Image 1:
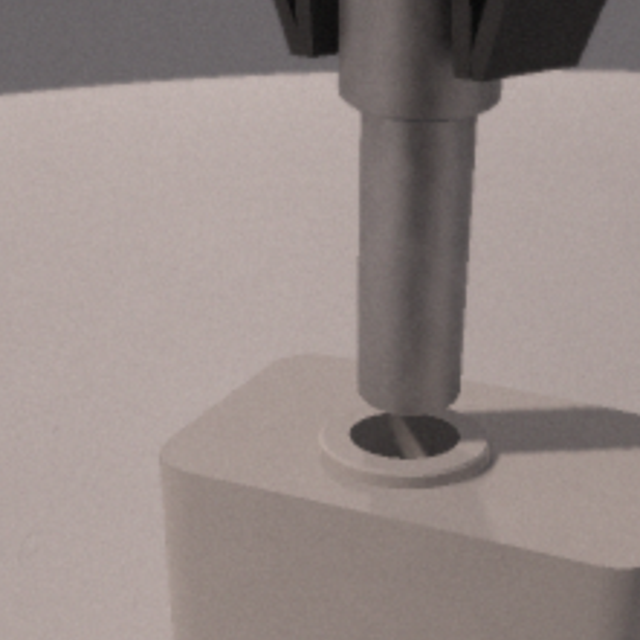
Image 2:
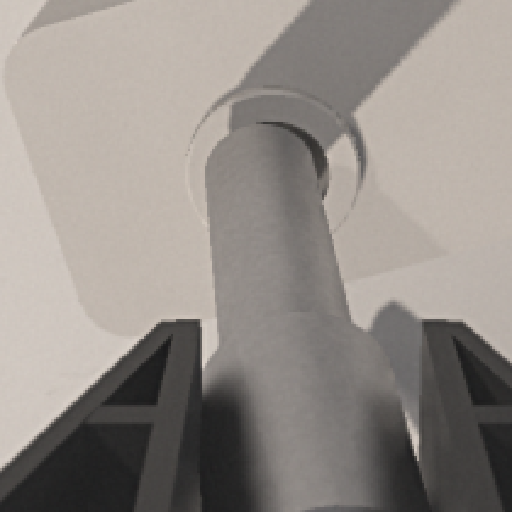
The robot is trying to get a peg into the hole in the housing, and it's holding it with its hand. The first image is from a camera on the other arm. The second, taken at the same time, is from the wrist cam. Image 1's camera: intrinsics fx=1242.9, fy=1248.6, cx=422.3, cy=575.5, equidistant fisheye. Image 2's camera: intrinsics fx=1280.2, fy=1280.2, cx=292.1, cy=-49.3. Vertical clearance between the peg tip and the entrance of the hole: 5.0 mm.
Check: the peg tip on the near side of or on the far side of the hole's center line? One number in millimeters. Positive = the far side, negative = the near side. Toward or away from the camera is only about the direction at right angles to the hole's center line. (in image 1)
+2.7
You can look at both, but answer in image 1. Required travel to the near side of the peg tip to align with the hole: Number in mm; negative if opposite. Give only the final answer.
+2.7
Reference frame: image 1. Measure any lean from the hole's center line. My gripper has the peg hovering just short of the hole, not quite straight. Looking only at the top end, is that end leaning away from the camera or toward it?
Toward the camera.
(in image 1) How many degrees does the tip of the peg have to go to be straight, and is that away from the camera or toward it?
10°, toward the camera
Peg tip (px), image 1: [408, 386]
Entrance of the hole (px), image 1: [404, 434]
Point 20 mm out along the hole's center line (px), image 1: [411, 271]
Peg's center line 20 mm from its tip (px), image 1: [414, 233]
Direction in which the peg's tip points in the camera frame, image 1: [-0.04, 0.75, 0.67]
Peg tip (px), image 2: [259, 173]
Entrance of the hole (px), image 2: [273, 175]
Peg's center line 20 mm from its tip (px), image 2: [276, 279]
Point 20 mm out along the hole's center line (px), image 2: [270, 252]
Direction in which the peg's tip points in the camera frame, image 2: [-0.11, -0.35, 0.93]
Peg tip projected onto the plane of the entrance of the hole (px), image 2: [260, 156]
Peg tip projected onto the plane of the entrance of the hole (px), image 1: [407, 425]
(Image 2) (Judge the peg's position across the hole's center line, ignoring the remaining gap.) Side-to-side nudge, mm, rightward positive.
1.6 mm
